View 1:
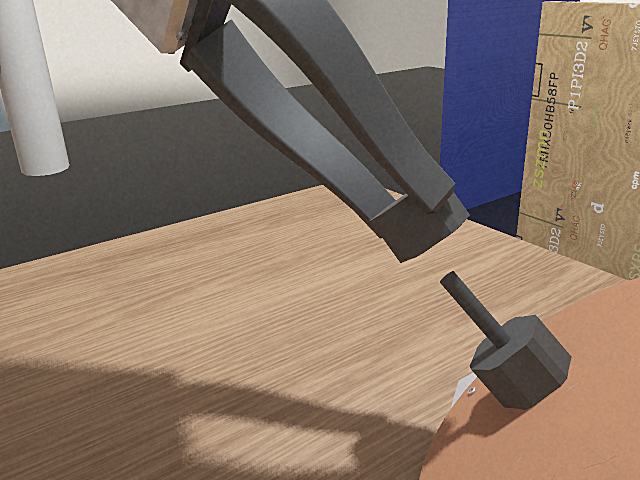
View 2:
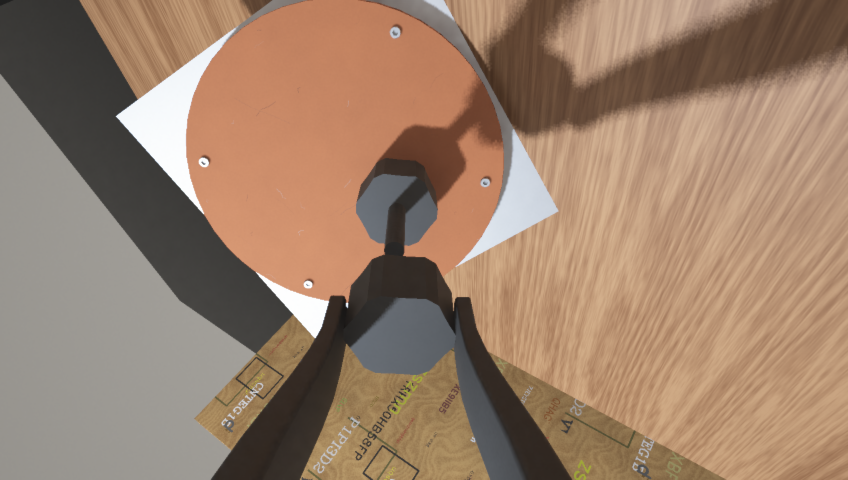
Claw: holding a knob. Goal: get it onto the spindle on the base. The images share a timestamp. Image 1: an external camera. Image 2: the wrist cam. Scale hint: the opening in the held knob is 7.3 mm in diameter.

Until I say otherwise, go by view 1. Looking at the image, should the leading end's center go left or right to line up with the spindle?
left

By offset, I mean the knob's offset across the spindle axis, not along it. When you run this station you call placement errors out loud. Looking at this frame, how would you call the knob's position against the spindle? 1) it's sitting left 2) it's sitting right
2

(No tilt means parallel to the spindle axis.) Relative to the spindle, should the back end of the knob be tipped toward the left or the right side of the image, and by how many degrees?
Toward the left side, 5 degrees

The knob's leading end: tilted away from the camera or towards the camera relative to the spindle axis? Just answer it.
towards

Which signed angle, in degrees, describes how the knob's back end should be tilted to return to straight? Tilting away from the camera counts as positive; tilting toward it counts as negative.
-3°

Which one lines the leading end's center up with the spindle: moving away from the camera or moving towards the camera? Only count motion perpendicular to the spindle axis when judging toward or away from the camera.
towards

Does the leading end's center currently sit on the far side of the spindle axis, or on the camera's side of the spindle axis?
far side

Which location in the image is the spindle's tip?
(446, 277)

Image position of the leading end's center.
(434, 239)

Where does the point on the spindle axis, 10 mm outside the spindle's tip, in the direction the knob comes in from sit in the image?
(430, 257)

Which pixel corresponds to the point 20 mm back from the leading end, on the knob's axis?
(405, 198)

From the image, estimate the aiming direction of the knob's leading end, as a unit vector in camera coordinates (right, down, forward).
[0.58, 0.81, 0.04]

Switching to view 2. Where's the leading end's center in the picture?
(401, 293)

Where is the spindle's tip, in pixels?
(394, 250)

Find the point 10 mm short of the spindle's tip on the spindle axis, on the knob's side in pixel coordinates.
(393, 265)

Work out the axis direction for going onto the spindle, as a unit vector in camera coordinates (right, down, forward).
[-0.02, -0.45, 0.89]

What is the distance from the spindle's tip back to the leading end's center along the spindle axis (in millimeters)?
13.1 mm

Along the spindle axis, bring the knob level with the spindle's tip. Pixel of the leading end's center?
(401, 273)

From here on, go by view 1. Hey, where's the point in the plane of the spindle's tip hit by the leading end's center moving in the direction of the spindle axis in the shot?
(455, 263)
